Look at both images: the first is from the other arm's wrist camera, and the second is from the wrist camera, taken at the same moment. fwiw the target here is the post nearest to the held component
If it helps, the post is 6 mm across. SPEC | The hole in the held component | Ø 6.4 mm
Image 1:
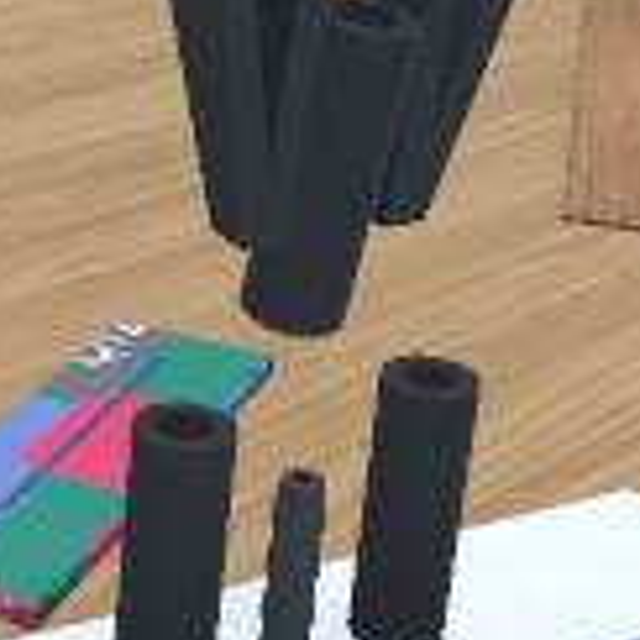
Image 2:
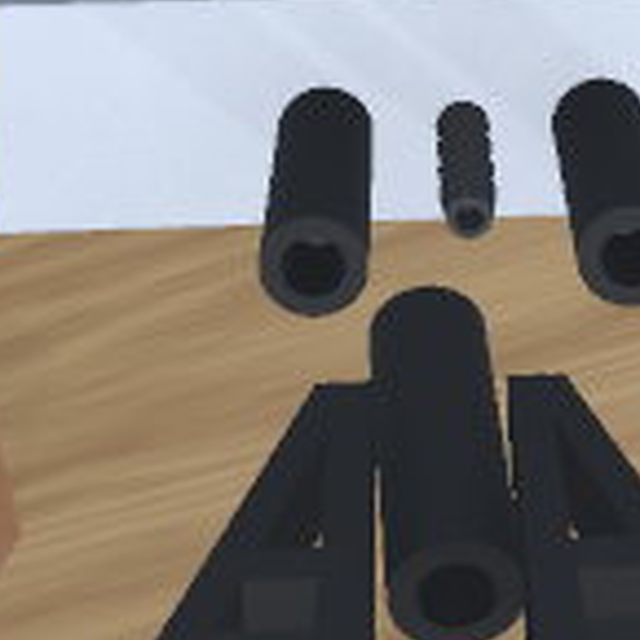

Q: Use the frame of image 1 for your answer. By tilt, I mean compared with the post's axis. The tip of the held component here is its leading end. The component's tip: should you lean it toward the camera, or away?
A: toward
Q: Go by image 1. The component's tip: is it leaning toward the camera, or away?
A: away
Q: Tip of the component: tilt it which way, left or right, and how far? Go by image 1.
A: 7° to the right
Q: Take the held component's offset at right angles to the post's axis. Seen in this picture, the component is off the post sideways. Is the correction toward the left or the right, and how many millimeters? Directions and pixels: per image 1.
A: Toward the right, 3 mm
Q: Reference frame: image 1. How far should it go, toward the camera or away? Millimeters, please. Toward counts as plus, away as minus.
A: -4 mm
